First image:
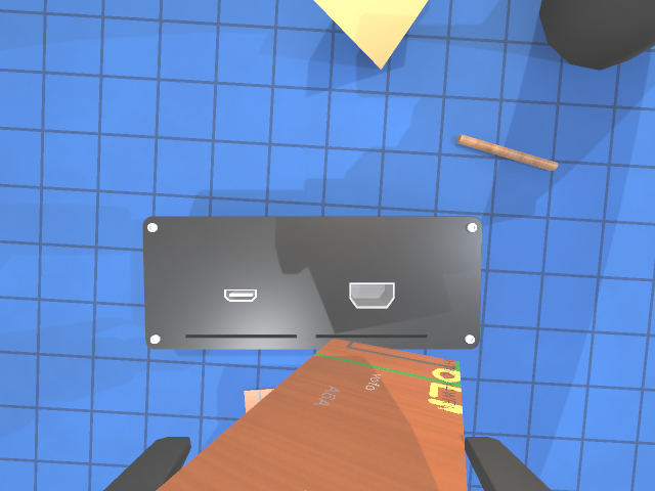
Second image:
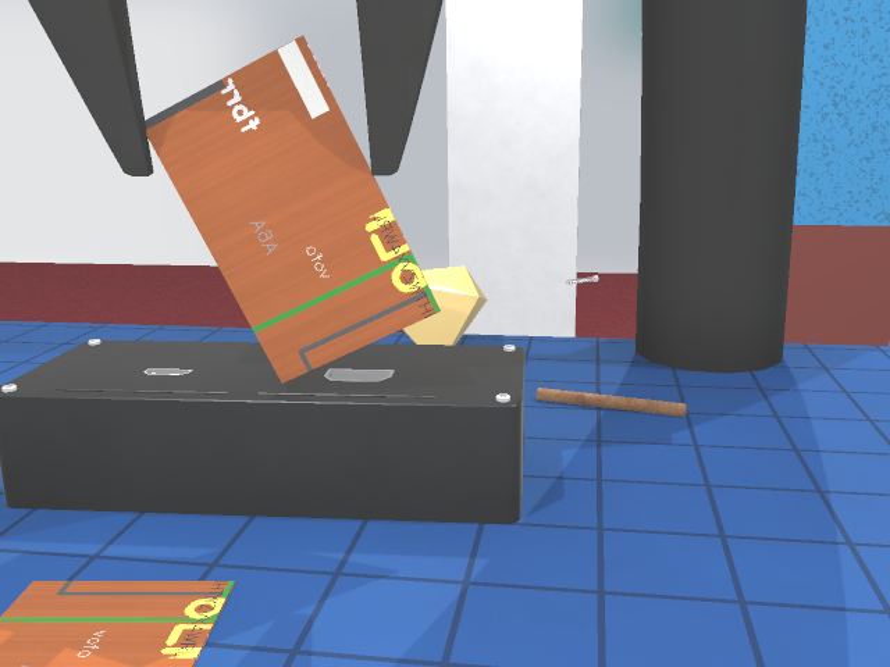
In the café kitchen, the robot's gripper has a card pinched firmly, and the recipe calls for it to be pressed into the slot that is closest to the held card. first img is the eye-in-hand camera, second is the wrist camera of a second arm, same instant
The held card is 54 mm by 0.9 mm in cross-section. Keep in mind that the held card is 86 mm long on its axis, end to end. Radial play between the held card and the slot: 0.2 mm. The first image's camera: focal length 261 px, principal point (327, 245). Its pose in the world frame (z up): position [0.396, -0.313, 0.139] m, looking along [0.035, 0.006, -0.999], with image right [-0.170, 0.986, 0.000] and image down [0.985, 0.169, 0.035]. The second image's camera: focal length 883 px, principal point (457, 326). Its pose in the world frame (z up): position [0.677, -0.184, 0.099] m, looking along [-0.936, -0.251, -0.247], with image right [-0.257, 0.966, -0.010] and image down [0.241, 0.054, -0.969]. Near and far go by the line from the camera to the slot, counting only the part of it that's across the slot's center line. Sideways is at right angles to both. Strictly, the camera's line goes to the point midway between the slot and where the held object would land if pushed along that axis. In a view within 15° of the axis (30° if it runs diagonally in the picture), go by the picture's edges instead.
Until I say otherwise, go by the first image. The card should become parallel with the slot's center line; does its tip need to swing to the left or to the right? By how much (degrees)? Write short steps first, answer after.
Tip at (389, 349)
50 mm back along its center line: (348, 424)
If it were straight, that would be at (438, 438)
The difference has a component of 76.1 px to the left
At about 3.95 px/mm, that's 76.1 / 3.95 = 19.3 mm
Its rear end leans asin(19.3 / 50) = 23° that way, so its tip points to the right
So: Left, 23°
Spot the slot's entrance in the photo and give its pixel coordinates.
(371, 336)
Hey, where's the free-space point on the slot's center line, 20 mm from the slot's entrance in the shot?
(379, 354)
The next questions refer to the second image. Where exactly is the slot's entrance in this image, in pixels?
(344, 395)
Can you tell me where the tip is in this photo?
(360, 348)
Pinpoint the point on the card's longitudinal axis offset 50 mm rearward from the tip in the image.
(280, 196)
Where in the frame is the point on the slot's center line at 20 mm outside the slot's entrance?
(342, 331)
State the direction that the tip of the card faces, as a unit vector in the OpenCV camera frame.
[0.44, 0.88, 0.19]
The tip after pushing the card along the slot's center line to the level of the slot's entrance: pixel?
(362, 395)
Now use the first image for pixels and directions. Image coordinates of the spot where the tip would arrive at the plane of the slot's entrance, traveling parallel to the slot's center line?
(382, 336)
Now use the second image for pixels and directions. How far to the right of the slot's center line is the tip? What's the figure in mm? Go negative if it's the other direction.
5.2
